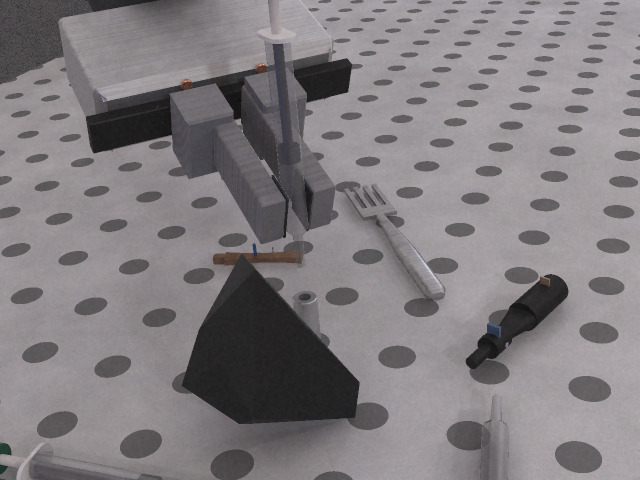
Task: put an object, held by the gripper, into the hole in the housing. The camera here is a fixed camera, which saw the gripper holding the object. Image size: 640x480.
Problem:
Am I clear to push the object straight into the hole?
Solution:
Yes. It's lined up and straight, so slide it straight in.
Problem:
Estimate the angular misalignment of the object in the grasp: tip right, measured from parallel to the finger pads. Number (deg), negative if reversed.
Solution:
0.0
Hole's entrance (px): (304, 297)
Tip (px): (301, 265)
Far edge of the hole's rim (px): (304, 293)
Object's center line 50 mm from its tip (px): (288, 150)
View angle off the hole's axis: 57.8°
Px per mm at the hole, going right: 2.4
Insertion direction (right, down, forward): [0.08, 0.88, 0.48]
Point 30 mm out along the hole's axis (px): (297, 232)
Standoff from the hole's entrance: 15.0 mm
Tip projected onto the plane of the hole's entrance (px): (304, 297)
